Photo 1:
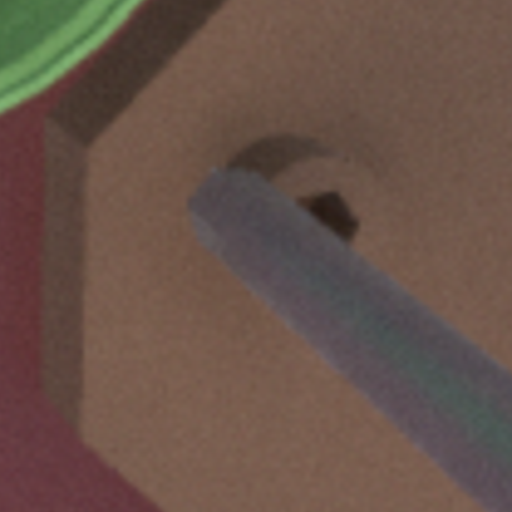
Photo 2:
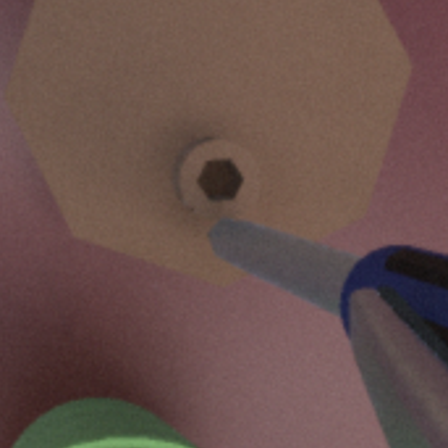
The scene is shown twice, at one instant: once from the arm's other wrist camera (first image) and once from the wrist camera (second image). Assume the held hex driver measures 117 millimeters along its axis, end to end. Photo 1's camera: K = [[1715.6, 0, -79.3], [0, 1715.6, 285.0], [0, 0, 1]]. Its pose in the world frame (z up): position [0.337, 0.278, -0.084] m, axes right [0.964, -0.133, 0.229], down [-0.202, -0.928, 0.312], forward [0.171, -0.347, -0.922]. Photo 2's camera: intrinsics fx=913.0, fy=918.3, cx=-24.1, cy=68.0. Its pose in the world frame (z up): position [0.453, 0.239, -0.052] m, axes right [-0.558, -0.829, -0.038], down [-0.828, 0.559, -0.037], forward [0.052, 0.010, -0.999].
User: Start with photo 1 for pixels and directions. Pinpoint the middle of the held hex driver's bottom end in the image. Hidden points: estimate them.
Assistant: (224, 204)

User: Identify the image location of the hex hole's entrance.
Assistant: (317, 232)

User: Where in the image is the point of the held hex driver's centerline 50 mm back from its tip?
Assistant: (459, 406)

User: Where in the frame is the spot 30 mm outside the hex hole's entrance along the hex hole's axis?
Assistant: (457, 322)

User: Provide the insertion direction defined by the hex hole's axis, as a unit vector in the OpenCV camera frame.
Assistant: [-0.23, -0.31, 0.92]

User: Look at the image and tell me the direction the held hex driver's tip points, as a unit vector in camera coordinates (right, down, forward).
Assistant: [-0.23, -0.37, 0.90]

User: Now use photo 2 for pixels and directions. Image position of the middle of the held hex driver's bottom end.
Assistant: (228, 238)

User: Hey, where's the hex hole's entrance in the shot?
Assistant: (220, 180)

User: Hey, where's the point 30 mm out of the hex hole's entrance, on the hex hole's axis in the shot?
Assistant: (257, 194)

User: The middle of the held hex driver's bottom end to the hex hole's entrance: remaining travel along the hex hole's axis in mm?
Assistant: 1 mm

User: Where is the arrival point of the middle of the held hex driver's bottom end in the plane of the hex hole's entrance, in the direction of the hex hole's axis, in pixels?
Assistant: (227, 237)

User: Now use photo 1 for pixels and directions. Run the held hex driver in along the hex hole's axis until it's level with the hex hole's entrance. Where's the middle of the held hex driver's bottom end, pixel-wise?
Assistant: (221, 202)

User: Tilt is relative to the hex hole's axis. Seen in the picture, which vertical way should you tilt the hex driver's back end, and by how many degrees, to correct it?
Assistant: Up, 4°

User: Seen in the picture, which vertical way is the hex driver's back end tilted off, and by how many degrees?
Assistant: Down, 4°

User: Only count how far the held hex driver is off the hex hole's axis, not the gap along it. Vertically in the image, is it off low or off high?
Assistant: High

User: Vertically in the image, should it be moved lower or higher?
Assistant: Lower

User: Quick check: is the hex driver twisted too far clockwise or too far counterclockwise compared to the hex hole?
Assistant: clockwise

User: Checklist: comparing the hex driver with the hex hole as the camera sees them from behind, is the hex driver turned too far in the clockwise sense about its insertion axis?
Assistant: Yes

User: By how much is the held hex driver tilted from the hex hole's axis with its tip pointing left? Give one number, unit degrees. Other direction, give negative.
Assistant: 0

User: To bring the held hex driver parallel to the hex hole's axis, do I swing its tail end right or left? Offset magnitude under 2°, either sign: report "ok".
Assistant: ok
